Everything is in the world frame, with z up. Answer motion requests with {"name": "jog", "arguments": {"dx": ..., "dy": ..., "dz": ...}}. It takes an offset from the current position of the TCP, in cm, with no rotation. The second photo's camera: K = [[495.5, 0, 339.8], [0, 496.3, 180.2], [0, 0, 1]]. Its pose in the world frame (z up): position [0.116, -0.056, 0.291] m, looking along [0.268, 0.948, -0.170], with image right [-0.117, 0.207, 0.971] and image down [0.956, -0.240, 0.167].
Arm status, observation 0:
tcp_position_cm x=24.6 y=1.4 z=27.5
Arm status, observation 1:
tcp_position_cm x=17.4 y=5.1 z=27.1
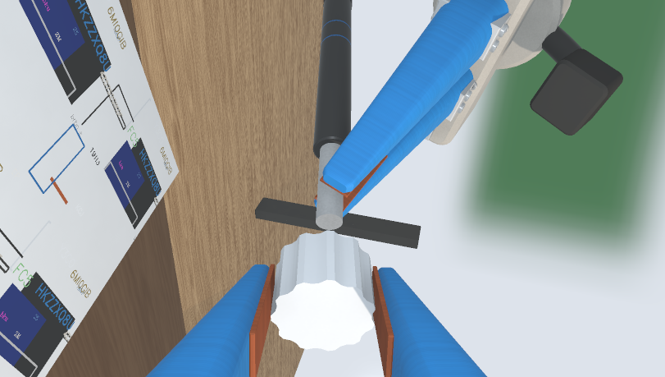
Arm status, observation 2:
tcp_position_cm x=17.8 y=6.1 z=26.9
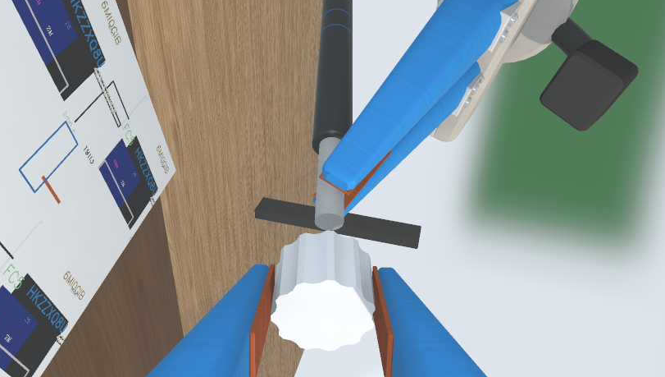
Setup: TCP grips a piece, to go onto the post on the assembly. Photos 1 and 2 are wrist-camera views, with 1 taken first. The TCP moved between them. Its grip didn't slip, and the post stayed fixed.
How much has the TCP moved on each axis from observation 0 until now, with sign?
x=-6.8 y=4.7 z=-0.6
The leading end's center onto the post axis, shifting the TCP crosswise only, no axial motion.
{"name": "jog", "arguments": {"dx": -0.1, "dy": -0.1, "dz": 0.1}}
